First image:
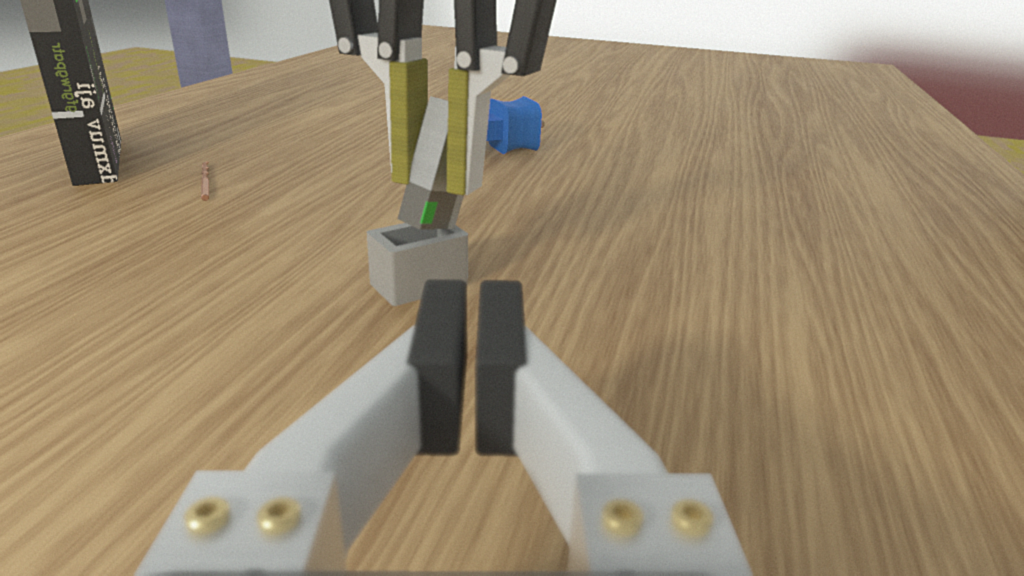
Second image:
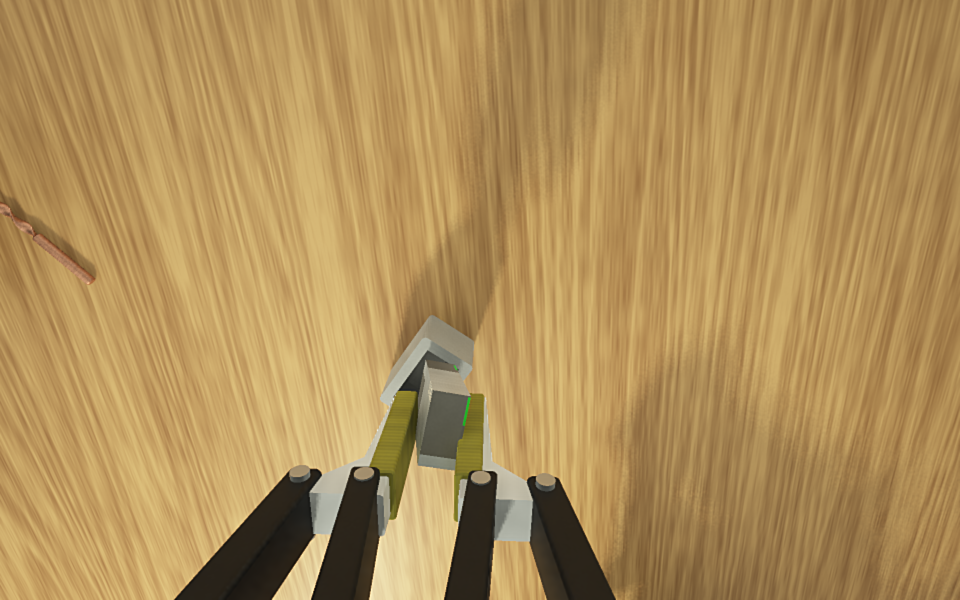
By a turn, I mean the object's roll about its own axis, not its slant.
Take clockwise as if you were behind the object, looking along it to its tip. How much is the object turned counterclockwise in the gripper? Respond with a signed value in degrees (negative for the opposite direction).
-10.0
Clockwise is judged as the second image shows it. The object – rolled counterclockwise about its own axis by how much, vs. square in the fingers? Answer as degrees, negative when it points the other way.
-10.0
